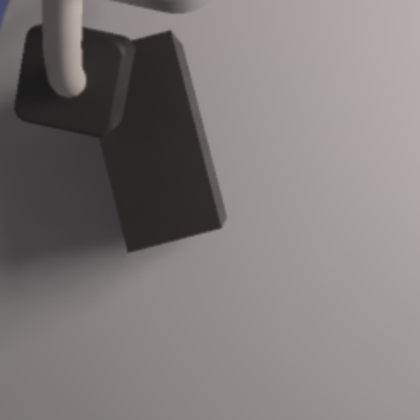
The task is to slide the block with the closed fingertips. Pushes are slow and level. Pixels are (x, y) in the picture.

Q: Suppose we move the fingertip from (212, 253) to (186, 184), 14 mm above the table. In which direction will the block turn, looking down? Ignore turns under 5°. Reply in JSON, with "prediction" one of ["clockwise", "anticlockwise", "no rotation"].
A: {"prediction": "no rotation"}
